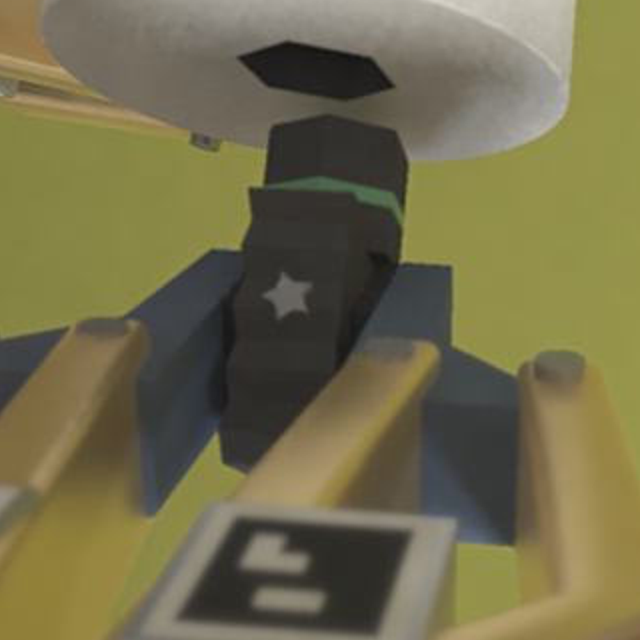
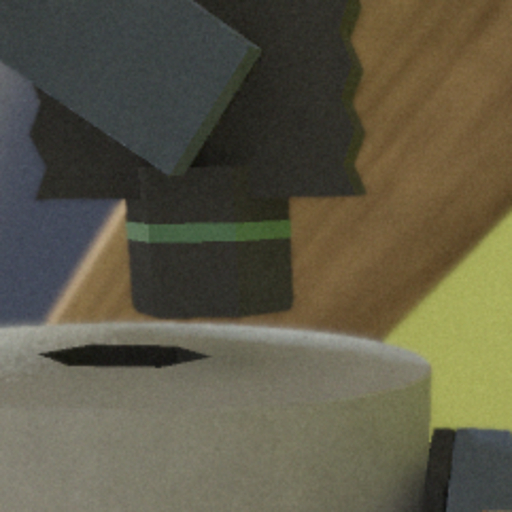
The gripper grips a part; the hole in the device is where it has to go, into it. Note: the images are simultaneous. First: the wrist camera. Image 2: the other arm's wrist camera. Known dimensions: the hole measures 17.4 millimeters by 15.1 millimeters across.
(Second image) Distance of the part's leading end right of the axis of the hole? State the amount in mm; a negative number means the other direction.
8.8
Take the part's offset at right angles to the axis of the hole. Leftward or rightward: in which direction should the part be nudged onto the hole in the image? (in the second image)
Leftward
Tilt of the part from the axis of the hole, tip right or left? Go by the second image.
right
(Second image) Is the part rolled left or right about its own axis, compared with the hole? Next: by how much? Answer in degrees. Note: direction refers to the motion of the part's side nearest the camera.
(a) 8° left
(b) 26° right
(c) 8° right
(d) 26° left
a
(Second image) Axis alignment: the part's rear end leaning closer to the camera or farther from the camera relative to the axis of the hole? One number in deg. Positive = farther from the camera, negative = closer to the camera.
1
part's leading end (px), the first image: x=341, y=140
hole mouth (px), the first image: x=317, y=72
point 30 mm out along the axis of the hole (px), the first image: x=286, y=346
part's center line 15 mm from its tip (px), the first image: x=328, y=267
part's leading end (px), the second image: x=213, y=311
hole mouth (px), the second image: x=125, y=355
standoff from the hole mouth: 4.6 mm
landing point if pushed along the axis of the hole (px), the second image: x=213, y=356
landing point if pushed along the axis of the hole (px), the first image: x=345, y=102
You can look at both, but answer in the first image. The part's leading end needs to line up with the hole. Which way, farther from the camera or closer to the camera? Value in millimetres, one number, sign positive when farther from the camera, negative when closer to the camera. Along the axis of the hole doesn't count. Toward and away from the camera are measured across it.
-8.1
